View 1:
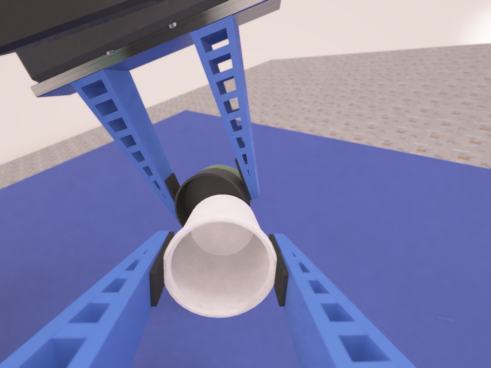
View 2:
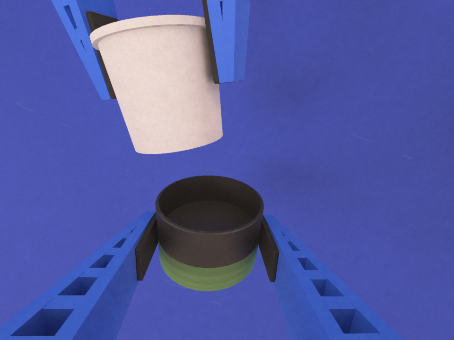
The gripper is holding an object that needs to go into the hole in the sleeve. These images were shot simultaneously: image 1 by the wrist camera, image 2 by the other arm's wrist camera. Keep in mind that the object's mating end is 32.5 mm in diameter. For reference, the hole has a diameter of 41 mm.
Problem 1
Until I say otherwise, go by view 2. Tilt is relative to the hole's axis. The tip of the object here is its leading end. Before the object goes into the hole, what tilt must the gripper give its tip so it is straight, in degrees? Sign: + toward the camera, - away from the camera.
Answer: -5.4°

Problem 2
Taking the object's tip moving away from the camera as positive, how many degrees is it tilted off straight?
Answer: -5.4°

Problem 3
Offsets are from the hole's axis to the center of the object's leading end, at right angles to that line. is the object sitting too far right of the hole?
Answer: no

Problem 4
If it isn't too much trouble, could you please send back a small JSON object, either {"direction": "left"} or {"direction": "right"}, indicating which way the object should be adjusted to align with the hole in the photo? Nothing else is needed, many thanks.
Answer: {"direction": "right"}

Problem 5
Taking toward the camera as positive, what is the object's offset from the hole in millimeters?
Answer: -4 mm
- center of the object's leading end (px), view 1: [222, 226]
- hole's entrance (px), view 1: [209, 209]
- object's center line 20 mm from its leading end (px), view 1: [221, 248]
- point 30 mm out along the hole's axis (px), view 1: [192, 232]
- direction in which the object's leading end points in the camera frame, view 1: [-0.07, -0.27, 0.96]
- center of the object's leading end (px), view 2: [180, 140]
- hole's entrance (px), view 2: [210, 198]
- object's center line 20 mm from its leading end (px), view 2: [168, 84]
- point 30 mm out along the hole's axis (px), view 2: [213, 125]
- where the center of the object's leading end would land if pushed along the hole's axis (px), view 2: [181, 193]
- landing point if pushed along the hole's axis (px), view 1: [231, 209]
